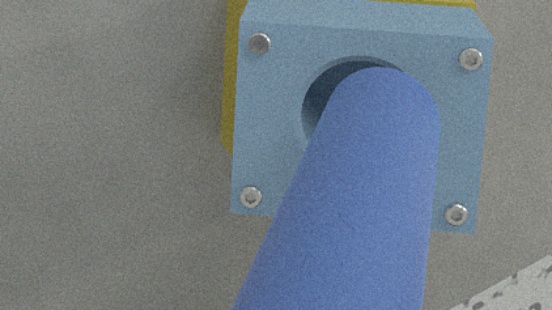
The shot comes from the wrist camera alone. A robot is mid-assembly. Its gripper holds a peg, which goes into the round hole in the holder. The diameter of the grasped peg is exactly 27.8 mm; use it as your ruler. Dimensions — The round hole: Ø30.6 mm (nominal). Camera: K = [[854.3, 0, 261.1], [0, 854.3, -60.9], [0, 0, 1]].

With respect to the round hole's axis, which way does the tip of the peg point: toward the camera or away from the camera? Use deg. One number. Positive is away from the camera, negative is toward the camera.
0
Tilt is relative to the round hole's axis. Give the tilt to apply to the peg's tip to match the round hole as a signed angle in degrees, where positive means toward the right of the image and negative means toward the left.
-9°
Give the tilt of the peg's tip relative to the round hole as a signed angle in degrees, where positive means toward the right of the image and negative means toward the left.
+9°
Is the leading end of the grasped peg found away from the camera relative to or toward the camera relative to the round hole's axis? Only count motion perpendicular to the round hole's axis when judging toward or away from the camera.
toward
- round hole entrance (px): (359, 119)
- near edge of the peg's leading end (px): (375, 67)
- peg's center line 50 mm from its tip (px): (354, 220)
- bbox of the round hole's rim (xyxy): [300, 63, 418, 175]
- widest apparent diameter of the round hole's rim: 118 px
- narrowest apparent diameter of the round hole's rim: 111 px
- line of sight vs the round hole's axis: 20°
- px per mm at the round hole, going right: 3.8
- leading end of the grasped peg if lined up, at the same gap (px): (361, 139)
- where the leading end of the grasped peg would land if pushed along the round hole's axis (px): (379, 102)
